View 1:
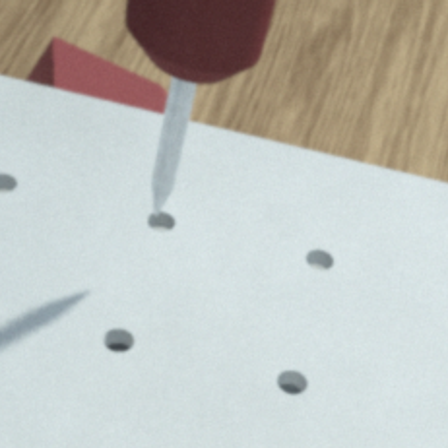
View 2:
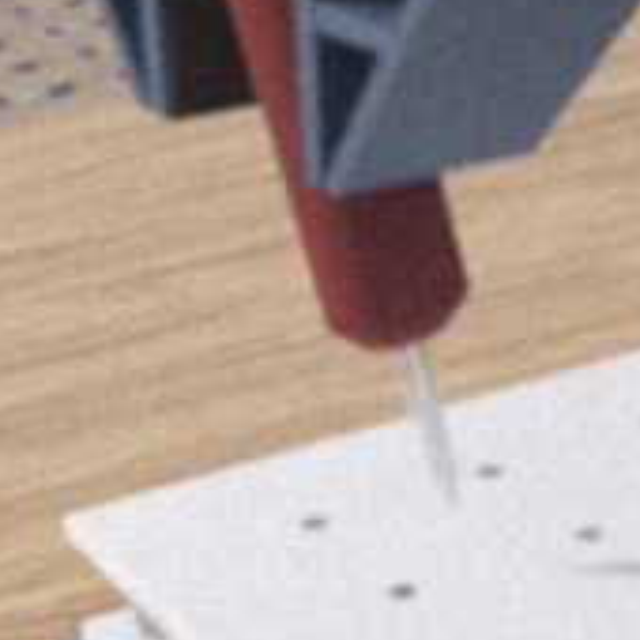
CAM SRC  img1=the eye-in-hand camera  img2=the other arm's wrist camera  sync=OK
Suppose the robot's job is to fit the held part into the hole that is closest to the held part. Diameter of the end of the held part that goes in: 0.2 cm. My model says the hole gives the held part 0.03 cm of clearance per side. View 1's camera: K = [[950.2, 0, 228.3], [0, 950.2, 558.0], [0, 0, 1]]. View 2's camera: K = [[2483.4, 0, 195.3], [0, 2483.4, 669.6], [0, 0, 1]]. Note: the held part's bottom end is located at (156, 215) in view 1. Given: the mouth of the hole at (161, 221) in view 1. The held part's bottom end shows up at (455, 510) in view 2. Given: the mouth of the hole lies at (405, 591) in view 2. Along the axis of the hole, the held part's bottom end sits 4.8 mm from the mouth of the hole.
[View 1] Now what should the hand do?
Tilt the held part's back end 7° left and 6° toward the camera, pivoting on its tip. Shift the held part 4.7 mm away from the camera. Then slide it straight in.
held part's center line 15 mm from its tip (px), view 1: (192, 44)
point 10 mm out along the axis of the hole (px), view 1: (167, 128)
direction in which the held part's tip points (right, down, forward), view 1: [-0.24, 0.57, 0.79]
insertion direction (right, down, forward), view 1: [-0.12, 0.48, 0.87]
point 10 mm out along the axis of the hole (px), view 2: (391, 463)
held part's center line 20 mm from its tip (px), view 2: (381, 249)
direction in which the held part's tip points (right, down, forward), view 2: [0.29, 0.87, 0.39]
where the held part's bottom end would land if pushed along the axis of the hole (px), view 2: (461, 571)
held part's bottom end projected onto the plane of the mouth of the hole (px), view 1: (153, 257)
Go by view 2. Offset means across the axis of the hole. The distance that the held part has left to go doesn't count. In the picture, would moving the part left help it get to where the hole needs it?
Yes
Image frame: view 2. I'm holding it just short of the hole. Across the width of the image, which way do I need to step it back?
To the left.
